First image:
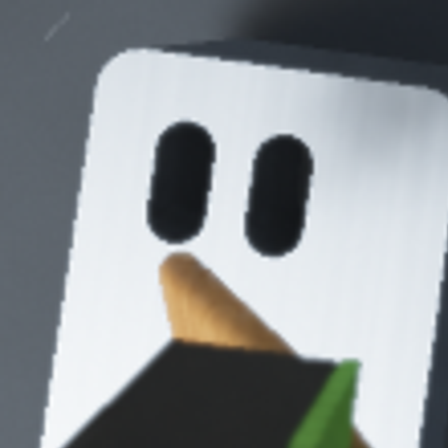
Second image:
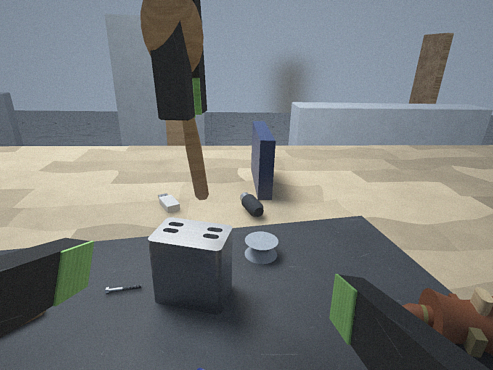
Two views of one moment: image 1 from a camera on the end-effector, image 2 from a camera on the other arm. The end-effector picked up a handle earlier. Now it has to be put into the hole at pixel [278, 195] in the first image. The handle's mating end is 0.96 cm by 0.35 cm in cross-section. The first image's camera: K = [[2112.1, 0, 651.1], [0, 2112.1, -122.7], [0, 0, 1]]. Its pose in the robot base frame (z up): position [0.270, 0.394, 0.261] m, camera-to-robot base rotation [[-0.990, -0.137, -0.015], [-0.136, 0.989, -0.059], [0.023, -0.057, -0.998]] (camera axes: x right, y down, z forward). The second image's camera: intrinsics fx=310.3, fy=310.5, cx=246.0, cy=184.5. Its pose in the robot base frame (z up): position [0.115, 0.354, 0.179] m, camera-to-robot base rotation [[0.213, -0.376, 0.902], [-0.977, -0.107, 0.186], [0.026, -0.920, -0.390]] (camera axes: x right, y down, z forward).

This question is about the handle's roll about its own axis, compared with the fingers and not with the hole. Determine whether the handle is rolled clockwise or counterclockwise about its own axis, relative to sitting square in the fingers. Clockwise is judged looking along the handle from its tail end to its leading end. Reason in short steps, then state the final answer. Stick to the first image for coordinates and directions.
Across its leading end, its midline runs from (168, 304) to (193, 296)
Square in the fingers, that would run from (167, 299) to (193, 301)
So it's rolled about 21° counterclockwise
Final answer: counterclockwise

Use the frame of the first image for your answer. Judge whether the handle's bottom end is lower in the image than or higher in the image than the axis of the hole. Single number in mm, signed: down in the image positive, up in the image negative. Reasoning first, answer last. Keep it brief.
Leading end at (180, 300), hole at (278, 195)
Gap along the axis ≈ 27.8 mm
Pushed straight in, it lands at (238, 258)
Its miss has a component of 62.8 px down in the image
Scale that way ≈ 10.54 px/mm
Offset = 62.8 / 10.54 = 6.0 mm
Final answer: 6.0

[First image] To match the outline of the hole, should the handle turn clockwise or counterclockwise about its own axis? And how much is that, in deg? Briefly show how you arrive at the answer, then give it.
Across its leading end, its midline runs from (168, 304) to (193, 296)
Matched to the hole, that would run from (167, 299) to (193, 301)
So it's rolled about 21° counterclockwise
Final answer: clockwise, 21 deg

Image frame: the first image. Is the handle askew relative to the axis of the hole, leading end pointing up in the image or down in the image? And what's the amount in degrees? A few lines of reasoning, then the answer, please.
Leading end at (180, 300)
10 mm back along its center line: (199, 321)
If it were straight, that would be at (155, 318)
The difference has a component of 4.0 px down in the image
At about 12.98 px/mm, that's 4.0 / 12.98 = 0.3 mm
Its tail end leans asin(0.3 / 10) = 2° that way, so its leading end points up in the image
Final answer: up, 2 deg
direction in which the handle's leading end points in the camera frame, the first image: [-0.36, 0.02, 0.93]
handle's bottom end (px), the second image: (202, 198)
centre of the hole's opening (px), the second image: (210, 236)
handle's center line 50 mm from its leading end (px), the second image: (192, 139)
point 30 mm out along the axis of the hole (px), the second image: (210, 198)
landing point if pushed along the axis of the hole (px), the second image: (203, 232)

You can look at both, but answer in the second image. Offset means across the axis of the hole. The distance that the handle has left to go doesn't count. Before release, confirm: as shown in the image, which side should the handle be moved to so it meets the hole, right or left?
Right

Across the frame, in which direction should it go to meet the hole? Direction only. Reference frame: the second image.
right
